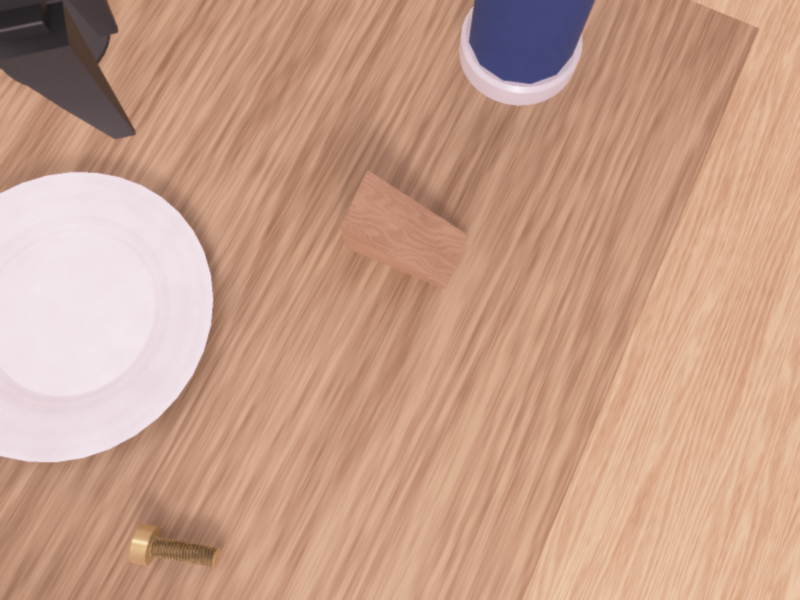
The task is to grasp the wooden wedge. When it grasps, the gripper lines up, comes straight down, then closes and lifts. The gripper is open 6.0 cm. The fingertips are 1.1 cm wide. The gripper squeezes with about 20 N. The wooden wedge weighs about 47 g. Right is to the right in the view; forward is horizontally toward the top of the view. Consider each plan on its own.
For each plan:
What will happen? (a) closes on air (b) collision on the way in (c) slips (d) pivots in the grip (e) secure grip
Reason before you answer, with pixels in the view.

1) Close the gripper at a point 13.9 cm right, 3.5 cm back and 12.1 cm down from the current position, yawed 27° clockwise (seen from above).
Open fingertips: [375, 266] and [395, 186]
Their height above the table: 1.4 cm
Way in: clear.
The fingers overlap it by 2.4 cm from their tips.
Width at the pads: 4.4 cm
Once gripped, the pads press on it about 10° from head-on.
Weight: about 47 g
Center of mass: [392, 229], 0.6 cm horizontally from the middle of where it's gripped
The pads can hold that.
Answer: e

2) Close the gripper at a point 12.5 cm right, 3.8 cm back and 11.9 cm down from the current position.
Open fingertips: [354, 190] and [374, 270]
Their height above the table: 1.7 cm
Way in: clear.
The fingers overlap it by 2.8 cm from their tips.
They meet a corner or a slope.
That's too steep for friction to hold.
Answer: c
